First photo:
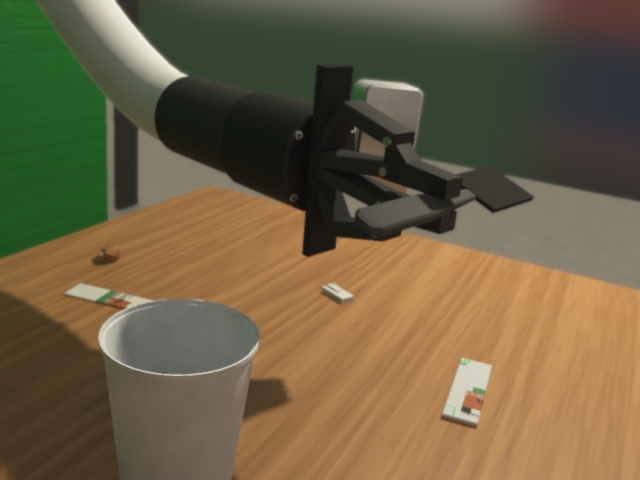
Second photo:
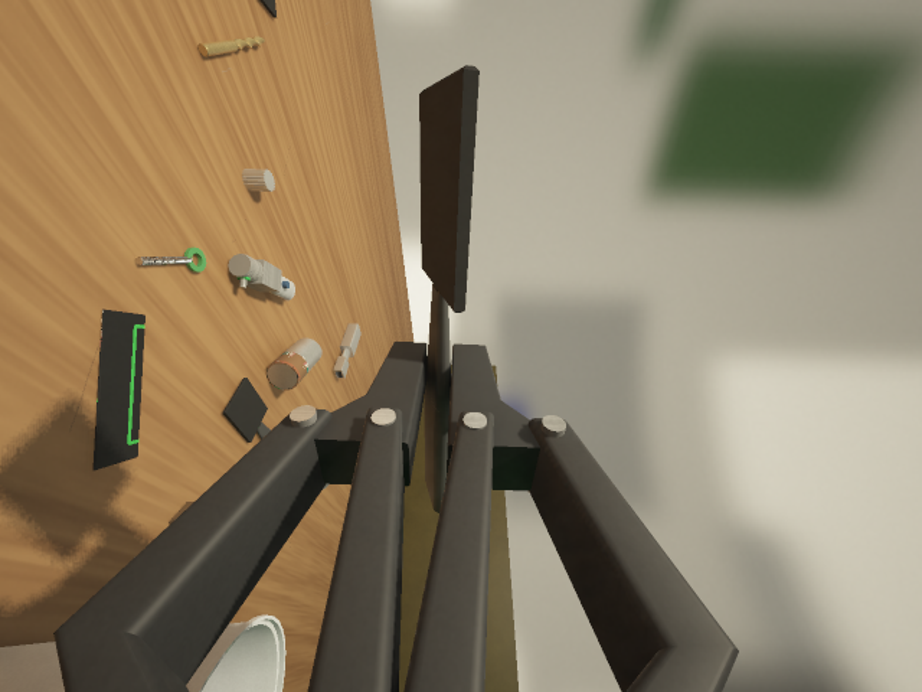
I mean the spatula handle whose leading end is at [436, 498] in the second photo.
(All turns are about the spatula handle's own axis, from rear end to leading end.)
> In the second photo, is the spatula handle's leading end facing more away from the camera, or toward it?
away

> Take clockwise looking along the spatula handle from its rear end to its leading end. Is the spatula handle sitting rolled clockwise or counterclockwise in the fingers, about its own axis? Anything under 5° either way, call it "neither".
counterclockwise

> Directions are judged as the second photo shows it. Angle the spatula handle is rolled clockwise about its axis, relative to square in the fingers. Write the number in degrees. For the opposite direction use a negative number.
-19

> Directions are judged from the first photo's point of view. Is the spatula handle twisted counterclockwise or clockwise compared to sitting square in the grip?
clockwise

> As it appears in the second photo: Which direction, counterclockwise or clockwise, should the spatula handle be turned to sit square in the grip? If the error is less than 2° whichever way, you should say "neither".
clockwise
